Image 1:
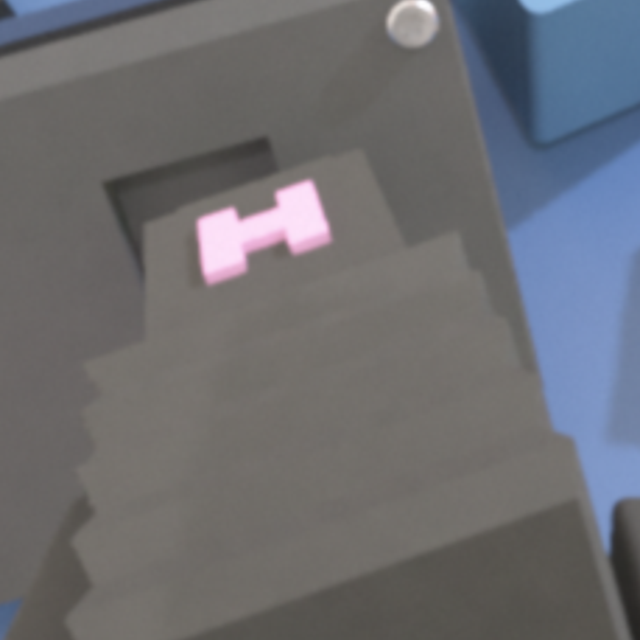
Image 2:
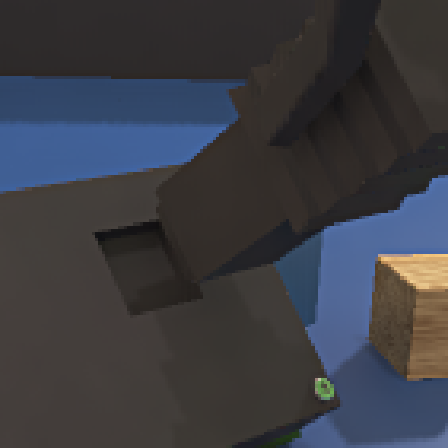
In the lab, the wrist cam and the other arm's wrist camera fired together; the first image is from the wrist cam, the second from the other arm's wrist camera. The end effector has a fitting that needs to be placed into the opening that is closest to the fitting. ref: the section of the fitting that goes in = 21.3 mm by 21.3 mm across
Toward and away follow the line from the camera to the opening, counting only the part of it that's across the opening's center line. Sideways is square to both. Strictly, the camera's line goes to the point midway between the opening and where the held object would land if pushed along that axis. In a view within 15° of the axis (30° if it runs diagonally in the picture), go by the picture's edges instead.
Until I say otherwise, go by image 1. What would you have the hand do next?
Swing the fitting's rear end 5.4° left, pivoting on its leading end. Turn it 2.1° clockwise, as seen from its rear end. Move the fitting 9.5 mm left and 3.3 mm to the far side. Then push it straight in.
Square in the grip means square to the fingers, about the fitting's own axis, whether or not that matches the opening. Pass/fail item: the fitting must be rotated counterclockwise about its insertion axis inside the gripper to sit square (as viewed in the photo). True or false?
False
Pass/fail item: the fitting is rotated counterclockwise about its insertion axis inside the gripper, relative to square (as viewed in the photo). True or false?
True
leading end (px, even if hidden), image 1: x=278, y=247
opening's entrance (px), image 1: x=210, y=235
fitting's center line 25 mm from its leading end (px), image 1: x=301, y=339
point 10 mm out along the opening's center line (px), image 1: x=207, y=265
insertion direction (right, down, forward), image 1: [-0.06, -0.36, 0.93]
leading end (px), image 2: x=199, y=239
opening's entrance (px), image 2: x=149, y=265
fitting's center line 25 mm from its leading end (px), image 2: x=258, y=195
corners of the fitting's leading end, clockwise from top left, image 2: x=155, y=211, x=211, y=200, x=242, y=267, x=187, y=282
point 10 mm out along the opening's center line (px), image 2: x=167, y=248
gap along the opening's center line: 10.8 mm
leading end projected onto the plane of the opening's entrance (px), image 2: x=179, y=258
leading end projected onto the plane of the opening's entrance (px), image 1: x=277, y=216
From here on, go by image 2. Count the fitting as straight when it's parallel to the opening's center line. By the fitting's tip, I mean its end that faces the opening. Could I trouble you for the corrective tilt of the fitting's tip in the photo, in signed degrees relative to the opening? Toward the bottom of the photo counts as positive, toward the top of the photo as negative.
+4.2°
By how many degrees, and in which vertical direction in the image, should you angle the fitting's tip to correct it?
4.2° down
